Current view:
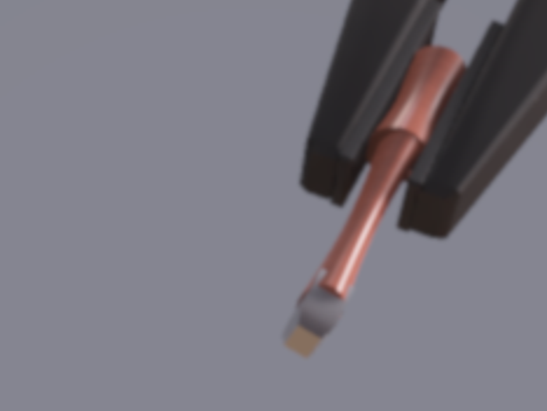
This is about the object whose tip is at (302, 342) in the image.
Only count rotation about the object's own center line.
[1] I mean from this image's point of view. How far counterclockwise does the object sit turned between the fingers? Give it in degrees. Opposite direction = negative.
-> -16
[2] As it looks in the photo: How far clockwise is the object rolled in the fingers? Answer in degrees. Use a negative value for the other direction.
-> +16
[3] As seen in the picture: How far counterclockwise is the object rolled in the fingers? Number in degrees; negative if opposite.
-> -16
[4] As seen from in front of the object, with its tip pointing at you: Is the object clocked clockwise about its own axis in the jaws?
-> Yes
